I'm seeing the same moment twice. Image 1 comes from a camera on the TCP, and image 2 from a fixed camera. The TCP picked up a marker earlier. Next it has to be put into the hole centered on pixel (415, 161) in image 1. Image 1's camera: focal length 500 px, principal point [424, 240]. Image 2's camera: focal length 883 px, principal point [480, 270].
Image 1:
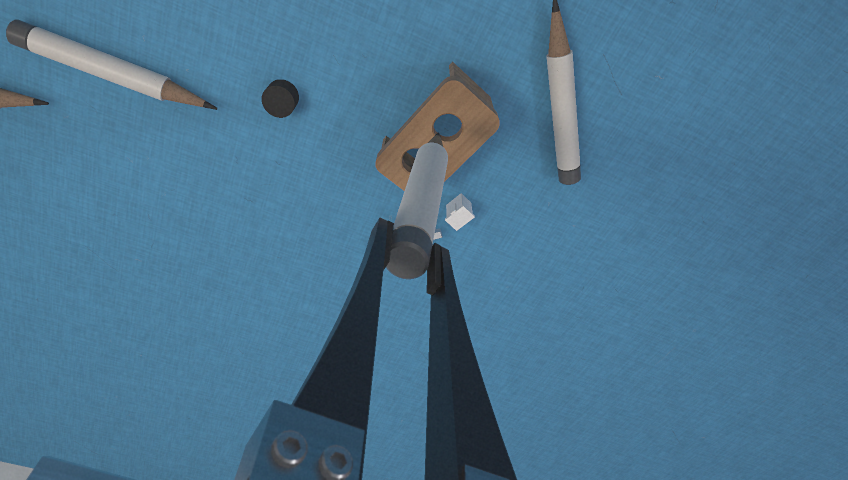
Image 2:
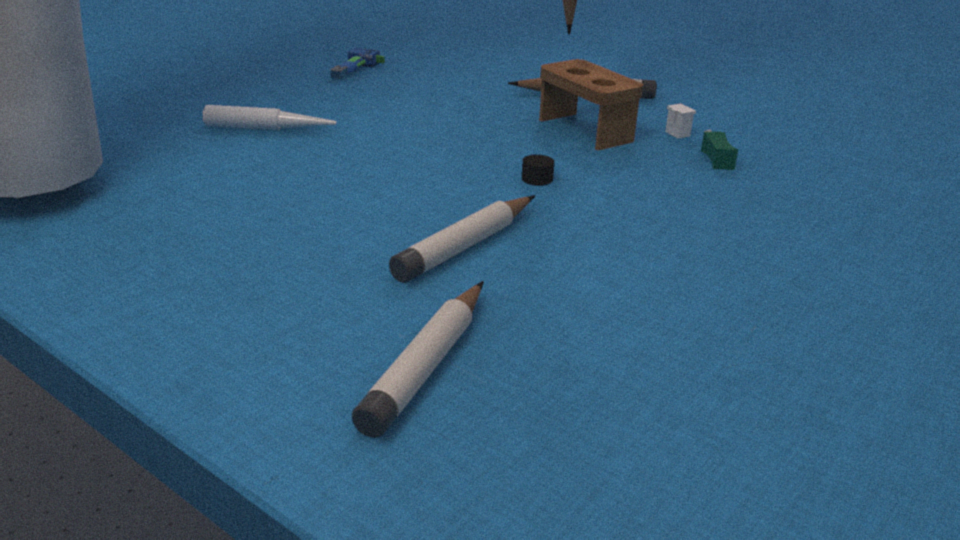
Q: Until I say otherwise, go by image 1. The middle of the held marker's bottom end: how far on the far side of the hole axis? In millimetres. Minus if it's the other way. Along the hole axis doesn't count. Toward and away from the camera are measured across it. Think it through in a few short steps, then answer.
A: Image 1: leading end at [438, 133], hole at [415, 161]
Image 2: leading end at [569, 34], hole at [604, 81]
Let g be the gap along the axis, d the offset away from image 1's camera, and s the offset to the right in image 1
s ≈ 11.3 mm
In image 1 it looks -14.0 mm out along the axis: 0.44 g + 0.9 d - 0.04 s = -14.0
In image 2 it looks 27.9 mm out along the axis: 0.96 g - 0.04 d + 0.29 s = 27.9
Solving: g = 24.5 mm, d = -27.0 mm
=> -27.0
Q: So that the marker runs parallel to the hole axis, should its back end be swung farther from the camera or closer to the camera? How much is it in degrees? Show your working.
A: If it were straight, the marker would be seen about 23° from end-on
It's seen about 21° from end-on
Its back end leans 23 - 21 = 2° closer to the camera, so its leading end points farther from the camera
=> Farther, 2°
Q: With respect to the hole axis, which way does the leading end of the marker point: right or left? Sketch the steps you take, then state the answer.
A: Leading end at [438, 133]
50 mm back along its center line: [427, 178]
If it were straight, that would be at [439, 183]
The difference has a component of 12.7 px left
At about 2.5 px/mm, that's 12.7 / 2.5 = 5.1 mm
Its back end leans asin(5.1 / 50) = 6° that way, so its leading end points right
=> Right
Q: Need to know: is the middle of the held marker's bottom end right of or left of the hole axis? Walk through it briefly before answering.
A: Leading end at [438, 133], hole at [415, 161]
Gap along the axis ≈ 24.7 mm
Pushed straight in, it lands at [437, 115]
Its miss has a component of 20.9 px right
Scale that way ≈ 1.86 px/mm
Offset = 20.9 / 1.86 = 11.2 mm
=> Right
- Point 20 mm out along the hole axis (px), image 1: [414, 178]
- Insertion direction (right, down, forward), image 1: [0.01, -0.57, 0.82]
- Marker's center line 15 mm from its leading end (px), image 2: [569, 11]
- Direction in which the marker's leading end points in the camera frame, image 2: [0.03, 0.82, 0.57]
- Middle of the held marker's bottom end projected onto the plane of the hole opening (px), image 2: [565, 72]
